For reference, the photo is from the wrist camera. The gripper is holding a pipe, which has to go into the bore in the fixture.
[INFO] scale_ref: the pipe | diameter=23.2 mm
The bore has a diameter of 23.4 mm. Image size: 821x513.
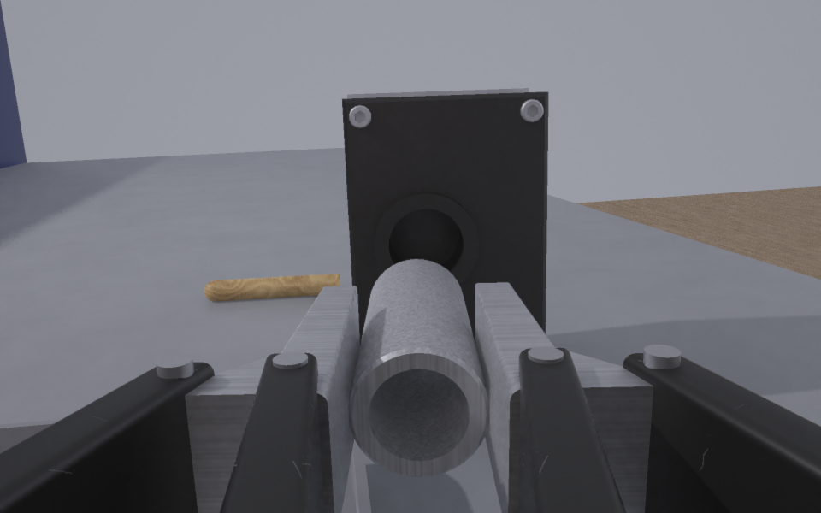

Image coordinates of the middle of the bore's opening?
(426, 245)

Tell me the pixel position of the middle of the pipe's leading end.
(416, 304)

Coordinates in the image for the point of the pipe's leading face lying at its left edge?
(369, 304)

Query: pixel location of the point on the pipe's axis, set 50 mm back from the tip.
(418, 395)

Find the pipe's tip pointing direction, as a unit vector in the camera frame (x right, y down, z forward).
[0.00, -0.24, 0.97]

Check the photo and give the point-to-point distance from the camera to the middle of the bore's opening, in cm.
20.9 cm

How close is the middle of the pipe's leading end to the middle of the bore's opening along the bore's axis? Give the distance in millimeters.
Can't tell exactly when looking along the axis: roughly 42 to 63 mm. A side view would help.

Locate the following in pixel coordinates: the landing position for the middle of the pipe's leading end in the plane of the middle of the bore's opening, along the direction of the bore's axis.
(413, 260)

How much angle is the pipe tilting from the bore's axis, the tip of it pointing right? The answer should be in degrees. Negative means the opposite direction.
1

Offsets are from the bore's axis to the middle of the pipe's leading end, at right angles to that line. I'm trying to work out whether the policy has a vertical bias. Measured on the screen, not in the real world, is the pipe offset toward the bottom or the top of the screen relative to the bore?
Bottom

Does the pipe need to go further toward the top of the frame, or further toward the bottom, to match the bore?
Further toward the top

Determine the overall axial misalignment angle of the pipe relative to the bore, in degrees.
1 deg
